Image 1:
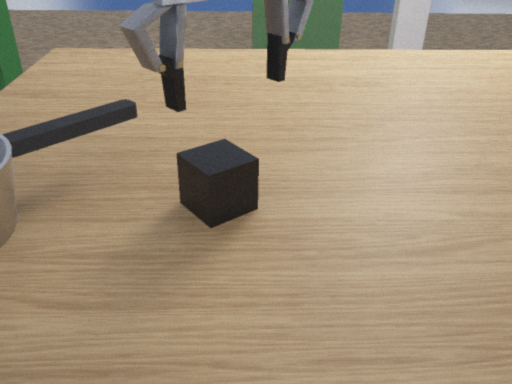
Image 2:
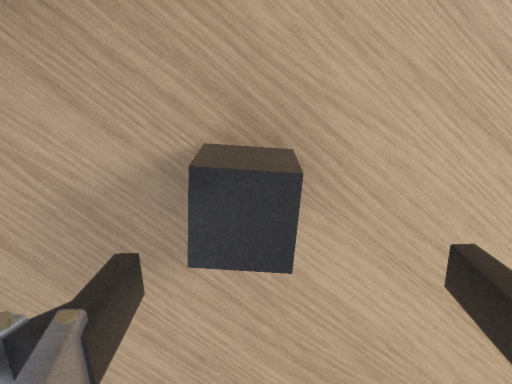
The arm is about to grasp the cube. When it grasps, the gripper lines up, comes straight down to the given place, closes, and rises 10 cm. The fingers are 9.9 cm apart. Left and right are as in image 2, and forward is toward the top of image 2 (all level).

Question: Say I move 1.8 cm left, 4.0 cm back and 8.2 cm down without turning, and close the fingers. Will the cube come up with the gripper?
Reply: No.

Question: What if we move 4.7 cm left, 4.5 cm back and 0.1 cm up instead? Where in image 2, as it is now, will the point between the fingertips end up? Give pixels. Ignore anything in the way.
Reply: (161, 380)
